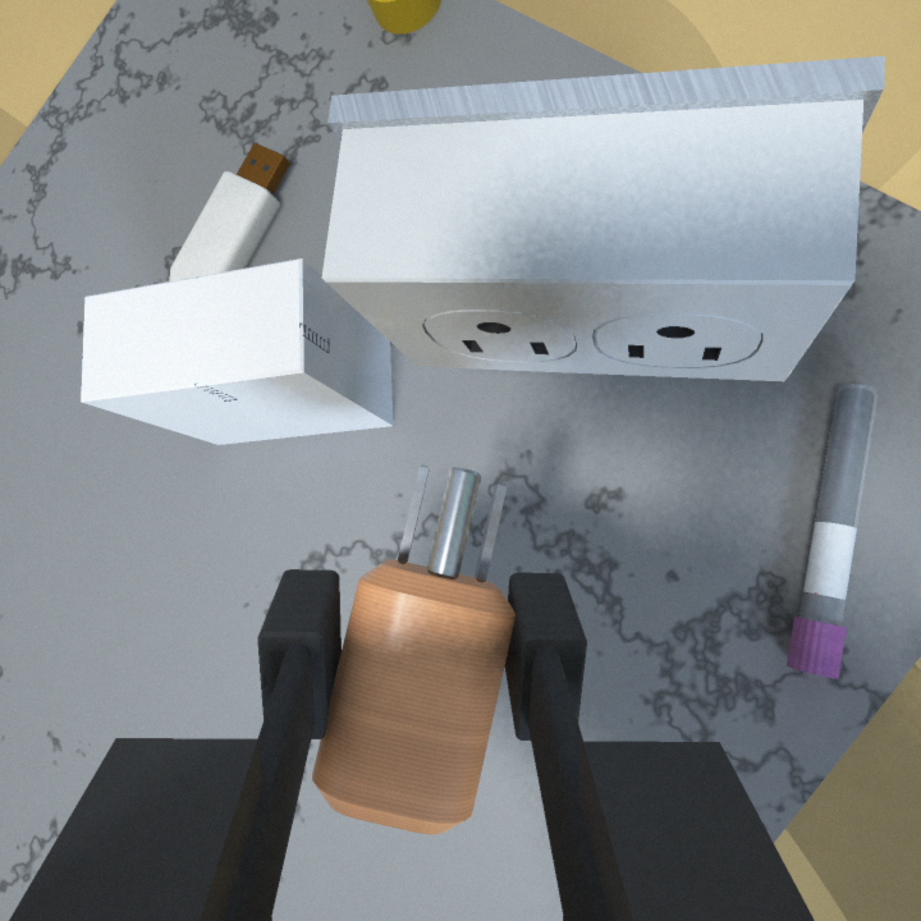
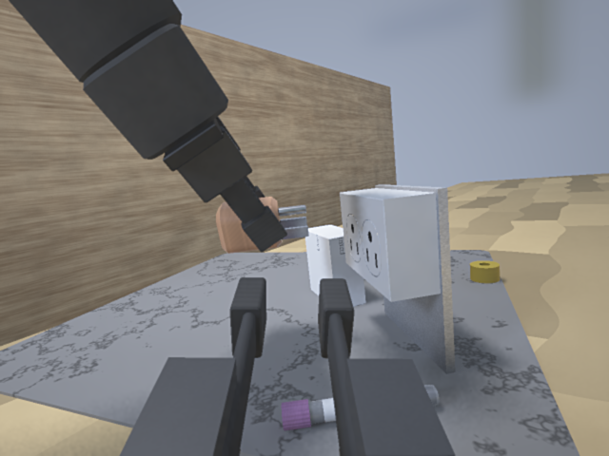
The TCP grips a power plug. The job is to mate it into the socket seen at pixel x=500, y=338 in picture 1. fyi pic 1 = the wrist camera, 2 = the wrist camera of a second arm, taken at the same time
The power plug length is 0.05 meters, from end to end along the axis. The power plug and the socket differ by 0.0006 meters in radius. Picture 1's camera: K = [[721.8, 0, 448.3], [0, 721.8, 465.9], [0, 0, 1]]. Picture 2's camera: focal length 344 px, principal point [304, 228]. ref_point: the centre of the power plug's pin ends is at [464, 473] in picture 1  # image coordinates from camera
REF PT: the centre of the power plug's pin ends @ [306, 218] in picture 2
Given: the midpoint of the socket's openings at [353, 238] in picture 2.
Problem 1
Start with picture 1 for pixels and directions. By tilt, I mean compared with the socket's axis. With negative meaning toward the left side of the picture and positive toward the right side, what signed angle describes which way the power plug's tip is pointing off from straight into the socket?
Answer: +6°

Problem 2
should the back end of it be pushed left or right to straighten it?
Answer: right

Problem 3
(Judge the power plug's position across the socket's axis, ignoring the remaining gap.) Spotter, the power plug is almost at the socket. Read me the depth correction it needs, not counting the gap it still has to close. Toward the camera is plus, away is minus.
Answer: -15.1 mm

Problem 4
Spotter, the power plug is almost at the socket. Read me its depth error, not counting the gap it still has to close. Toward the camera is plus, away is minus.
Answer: +15.1 mm

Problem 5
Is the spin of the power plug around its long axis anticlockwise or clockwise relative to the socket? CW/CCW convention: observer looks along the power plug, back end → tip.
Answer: clockwise

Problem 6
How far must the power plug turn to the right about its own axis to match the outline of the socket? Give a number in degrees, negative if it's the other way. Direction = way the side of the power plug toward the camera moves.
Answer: -17

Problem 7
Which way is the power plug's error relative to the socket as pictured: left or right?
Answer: Left

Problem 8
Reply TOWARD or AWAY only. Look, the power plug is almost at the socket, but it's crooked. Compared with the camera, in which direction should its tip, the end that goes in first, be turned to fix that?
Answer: AWAY
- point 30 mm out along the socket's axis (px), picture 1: [482, 503]
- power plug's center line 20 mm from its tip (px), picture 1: [435, 600]
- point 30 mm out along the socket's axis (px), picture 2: [304, 245]
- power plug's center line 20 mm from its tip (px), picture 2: [272, 222]
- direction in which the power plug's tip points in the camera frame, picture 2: [0.99, -0.12, 0.03]
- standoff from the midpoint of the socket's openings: 26.7 mm
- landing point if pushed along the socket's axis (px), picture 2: [351, 212]
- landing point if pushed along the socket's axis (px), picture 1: [483, 308]

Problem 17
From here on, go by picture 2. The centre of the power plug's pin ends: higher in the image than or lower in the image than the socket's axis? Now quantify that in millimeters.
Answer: 15.2 mm higher

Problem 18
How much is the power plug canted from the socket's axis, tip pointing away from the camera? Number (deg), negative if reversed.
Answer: -7

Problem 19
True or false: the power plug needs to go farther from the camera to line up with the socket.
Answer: True

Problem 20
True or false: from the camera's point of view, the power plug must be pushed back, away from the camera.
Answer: True
